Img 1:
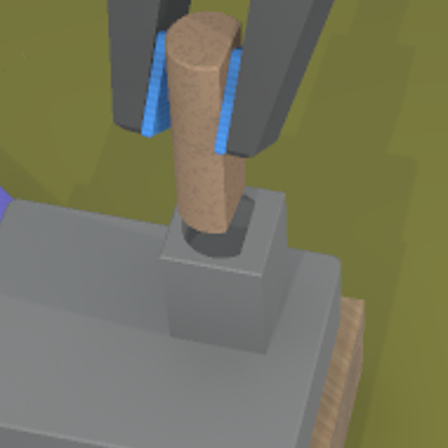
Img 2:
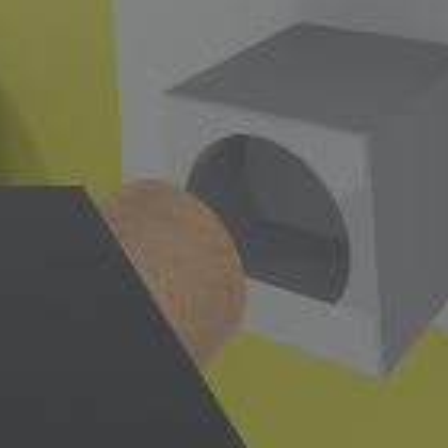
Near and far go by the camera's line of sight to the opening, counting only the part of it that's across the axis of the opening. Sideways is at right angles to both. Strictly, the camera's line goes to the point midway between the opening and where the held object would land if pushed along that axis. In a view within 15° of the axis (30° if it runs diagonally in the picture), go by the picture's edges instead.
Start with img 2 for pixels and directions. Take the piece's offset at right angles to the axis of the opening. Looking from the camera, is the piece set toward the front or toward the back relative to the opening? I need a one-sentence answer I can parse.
It is set toward the back.

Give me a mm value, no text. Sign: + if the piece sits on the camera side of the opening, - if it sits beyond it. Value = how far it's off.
-2.5

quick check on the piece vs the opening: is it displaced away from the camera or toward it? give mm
away from the camera, 2.5 mm

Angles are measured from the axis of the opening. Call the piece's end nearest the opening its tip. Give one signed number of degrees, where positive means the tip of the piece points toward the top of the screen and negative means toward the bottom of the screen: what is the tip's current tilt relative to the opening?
3

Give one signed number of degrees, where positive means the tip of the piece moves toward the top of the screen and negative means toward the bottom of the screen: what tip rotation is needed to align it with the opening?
-3

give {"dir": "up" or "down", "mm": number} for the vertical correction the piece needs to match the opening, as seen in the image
{"dir": "down", "mm": 2.2}

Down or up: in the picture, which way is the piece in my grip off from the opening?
up

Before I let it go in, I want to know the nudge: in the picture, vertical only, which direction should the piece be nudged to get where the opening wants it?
Down

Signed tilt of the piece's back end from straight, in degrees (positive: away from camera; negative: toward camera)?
-3°

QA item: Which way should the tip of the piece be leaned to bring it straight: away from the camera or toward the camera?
The tip should be leaned 3° toward the camera.

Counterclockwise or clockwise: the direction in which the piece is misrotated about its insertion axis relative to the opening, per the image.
clockwise

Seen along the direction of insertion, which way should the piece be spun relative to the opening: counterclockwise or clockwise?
It should be spun counterclockwise.
